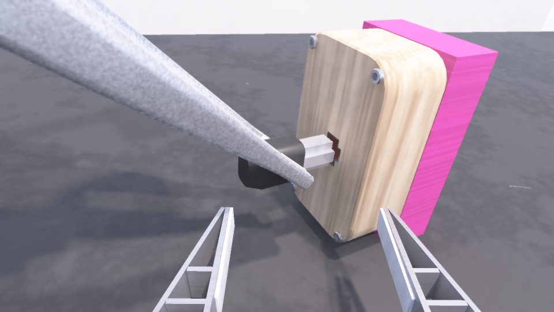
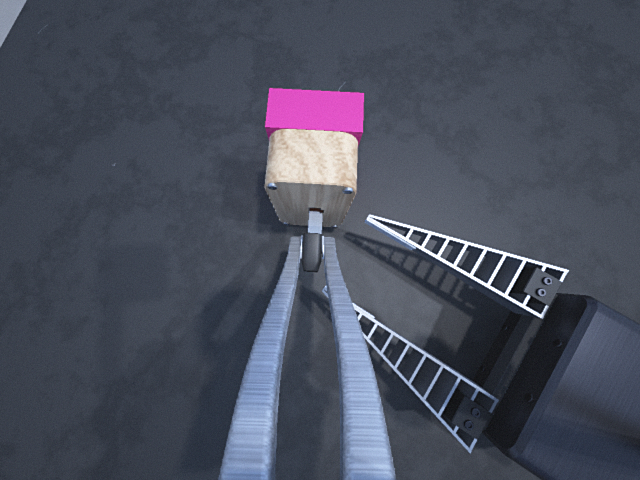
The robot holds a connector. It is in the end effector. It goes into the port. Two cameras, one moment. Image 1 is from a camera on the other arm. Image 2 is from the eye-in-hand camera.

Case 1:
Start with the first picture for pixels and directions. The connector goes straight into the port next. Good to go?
Yes. It's lined up and straight, so guide it straight in.
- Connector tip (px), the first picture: (326, 149)
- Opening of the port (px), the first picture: (330, 148)
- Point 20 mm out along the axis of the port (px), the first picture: (290, 158)
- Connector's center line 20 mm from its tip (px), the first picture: (285, 159)
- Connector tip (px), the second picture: (314, 213)
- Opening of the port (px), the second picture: (314, 210)
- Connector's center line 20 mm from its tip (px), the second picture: (312, 243)
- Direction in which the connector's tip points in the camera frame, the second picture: [0.06, -0.98, 0.19]
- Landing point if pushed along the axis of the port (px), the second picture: (314, 210)
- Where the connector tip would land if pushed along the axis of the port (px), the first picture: (330, 148)
